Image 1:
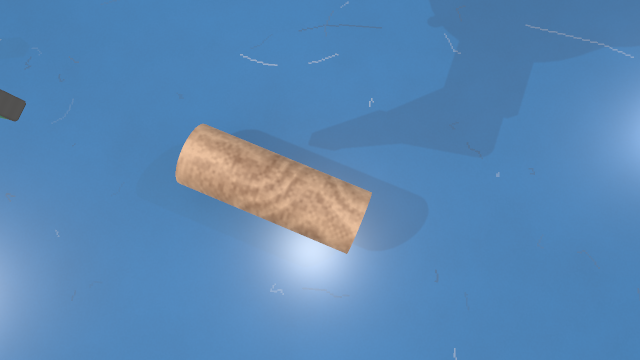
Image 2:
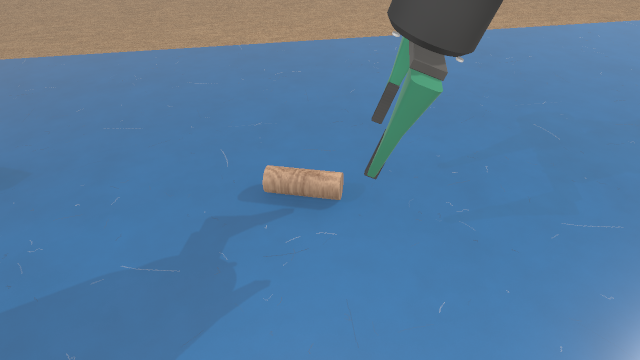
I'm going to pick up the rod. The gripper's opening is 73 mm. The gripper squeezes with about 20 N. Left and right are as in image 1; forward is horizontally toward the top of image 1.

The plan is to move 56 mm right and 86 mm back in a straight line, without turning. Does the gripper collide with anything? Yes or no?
No
